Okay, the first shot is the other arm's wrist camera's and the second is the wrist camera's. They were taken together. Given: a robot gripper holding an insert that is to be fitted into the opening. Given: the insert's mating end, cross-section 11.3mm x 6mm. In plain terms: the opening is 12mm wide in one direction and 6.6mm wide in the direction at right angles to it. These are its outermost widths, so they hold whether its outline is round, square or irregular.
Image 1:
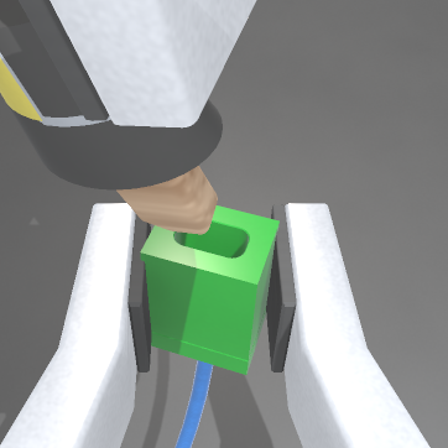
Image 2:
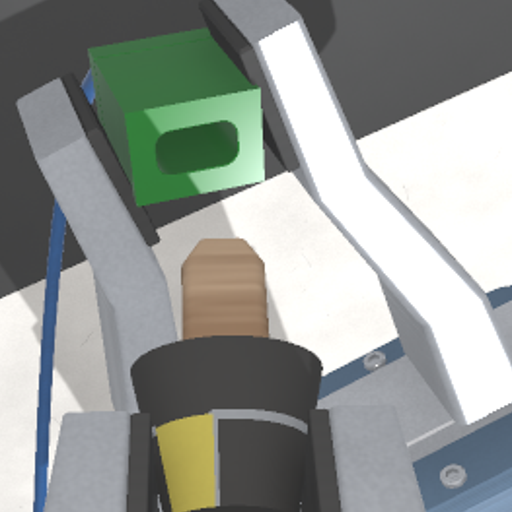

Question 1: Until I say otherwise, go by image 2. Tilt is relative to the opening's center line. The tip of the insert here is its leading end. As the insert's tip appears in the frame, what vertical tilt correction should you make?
Tip tilted down
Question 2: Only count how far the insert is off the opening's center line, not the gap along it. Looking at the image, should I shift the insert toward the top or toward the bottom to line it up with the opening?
Shift it toward the top of the image.
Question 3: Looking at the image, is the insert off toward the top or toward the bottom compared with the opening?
It's off toward the bottom of the image.
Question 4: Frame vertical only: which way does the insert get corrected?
Toward the top
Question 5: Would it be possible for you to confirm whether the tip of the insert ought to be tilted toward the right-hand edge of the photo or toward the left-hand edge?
It ought to be tilted toward the left-hand edge.
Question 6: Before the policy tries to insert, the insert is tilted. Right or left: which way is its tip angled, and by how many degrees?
Right, 14 degrees
